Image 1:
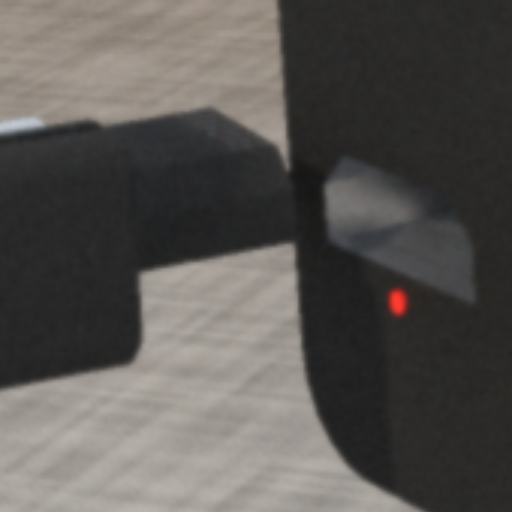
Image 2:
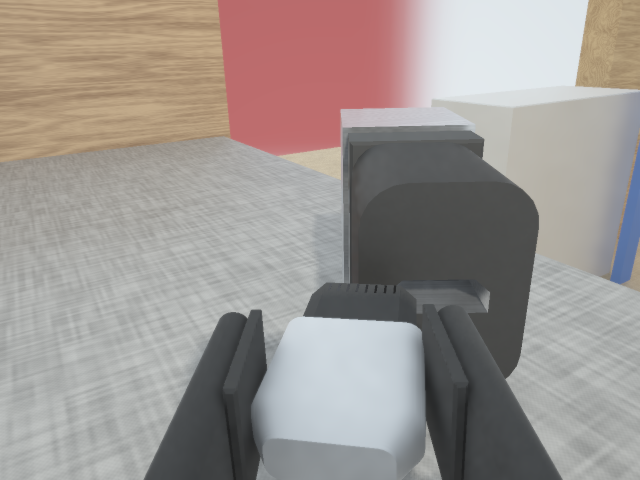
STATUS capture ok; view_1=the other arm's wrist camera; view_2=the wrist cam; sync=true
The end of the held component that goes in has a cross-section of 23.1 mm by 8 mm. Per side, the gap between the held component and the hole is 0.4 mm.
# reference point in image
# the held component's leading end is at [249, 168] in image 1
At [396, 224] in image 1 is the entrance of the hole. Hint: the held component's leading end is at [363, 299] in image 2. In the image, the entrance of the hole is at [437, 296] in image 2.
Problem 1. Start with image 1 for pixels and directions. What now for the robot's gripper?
Tilt the held component's tail end 3° down in the image and 9° closer to the camera, pivoting on its tip. Move the held component 7.8 mm down in the image and 15.8 mm closer to the camera. Then push it straight in.
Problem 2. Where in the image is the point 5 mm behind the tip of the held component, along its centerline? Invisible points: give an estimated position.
[199, 177]
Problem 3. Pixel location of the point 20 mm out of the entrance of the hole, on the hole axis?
[205, 272]
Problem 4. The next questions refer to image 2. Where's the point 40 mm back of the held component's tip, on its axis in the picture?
[334, 434]
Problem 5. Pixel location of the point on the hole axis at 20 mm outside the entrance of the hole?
[458, 346]
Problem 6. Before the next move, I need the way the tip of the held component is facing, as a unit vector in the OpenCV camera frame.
[0.18, -0.37, 0.91]
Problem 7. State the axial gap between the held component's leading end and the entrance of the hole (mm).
4.8 mm
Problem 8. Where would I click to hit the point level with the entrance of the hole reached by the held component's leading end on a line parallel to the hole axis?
[362, 289]
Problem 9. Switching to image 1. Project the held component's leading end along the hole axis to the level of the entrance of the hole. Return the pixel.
[292, 158]
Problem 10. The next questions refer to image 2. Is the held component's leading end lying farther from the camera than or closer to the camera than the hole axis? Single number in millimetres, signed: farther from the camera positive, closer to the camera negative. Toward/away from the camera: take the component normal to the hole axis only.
-6.7
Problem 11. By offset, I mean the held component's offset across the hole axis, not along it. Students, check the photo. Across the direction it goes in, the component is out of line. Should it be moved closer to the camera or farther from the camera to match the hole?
Farther
